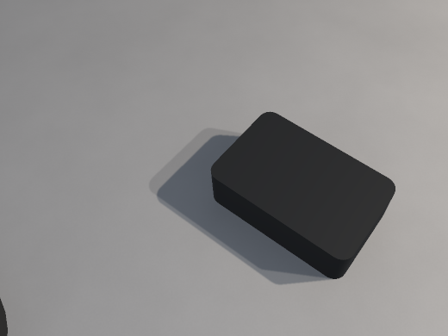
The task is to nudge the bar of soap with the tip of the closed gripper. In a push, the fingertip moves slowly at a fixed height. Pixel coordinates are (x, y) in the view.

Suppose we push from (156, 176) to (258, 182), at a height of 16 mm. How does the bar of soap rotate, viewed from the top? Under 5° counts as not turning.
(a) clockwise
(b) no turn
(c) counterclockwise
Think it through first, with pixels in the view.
In the view, it goes mostly right.
The center of mass is at (300, 190). Projected to the push's height, it's at (301, 185).
The push's line passes through the center of mass.
Pushing right, through the center of mass, slides it with almost no turn.
Answer: b
